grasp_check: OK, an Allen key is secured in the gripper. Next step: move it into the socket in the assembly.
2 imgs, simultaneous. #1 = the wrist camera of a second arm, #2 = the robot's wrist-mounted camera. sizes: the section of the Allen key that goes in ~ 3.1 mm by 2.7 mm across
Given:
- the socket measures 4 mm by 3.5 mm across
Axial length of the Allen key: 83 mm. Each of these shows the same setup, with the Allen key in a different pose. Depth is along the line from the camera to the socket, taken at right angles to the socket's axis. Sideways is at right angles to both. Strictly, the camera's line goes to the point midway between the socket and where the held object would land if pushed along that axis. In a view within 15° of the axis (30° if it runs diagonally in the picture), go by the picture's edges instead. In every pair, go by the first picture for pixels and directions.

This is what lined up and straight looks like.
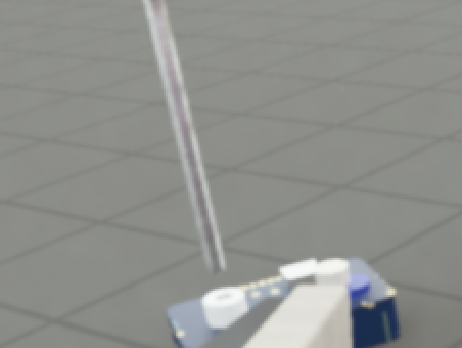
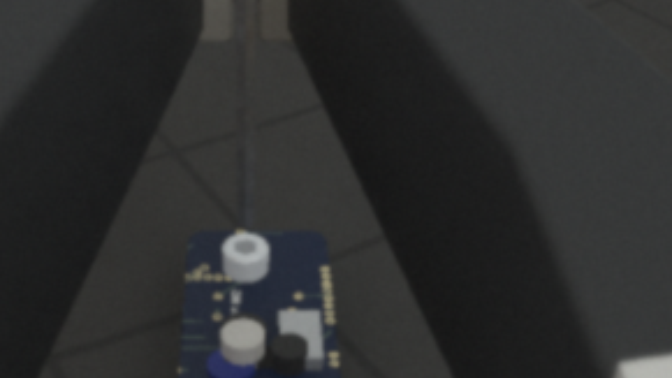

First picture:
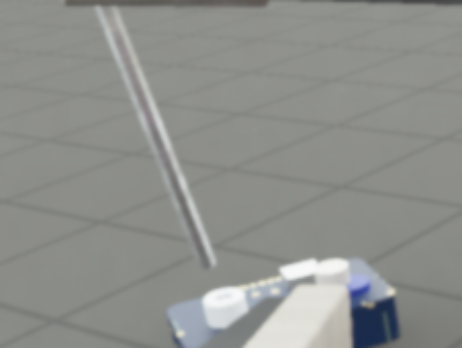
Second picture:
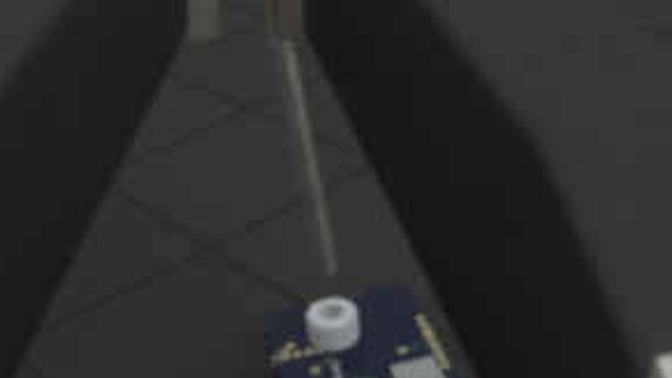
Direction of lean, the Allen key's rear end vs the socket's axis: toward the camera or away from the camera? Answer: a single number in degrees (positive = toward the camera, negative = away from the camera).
3
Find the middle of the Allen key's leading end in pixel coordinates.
[208, 265]
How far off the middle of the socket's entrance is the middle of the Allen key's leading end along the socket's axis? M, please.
0.0064 m

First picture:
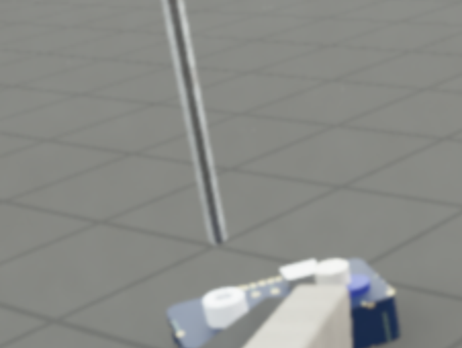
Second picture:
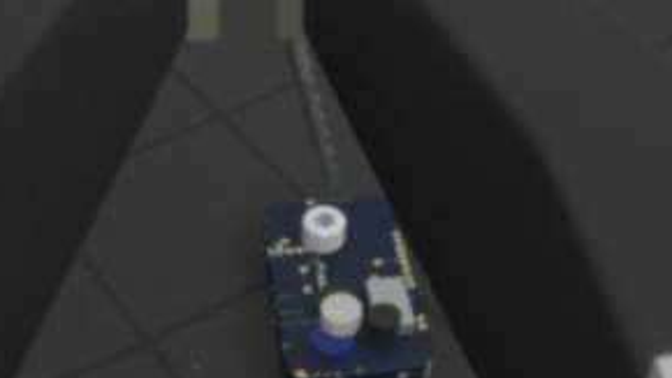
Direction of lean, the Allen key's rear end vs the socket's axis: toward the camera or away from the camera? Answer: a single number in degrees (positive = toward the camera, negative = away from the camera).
14
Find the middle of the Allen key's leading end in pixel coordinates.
[218, 240]
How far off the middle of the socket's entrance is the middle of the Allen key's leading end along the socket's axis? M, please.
0.0108 m
